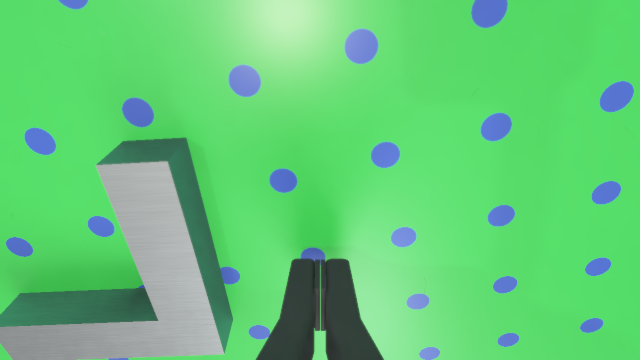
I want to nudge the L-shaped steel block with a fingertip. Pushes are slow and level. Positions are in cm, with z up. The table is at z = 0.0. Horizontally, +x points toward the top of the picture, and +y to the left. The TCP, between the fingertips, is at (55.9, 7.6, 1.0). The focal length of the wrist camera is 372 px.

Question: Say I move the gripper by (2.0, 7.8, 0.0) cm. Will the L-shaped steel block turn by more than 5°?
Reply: Yes.

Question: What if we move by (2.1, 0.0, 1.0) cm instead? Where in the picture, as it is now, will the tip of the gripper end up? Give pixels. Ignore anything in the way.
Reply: (320, 254)
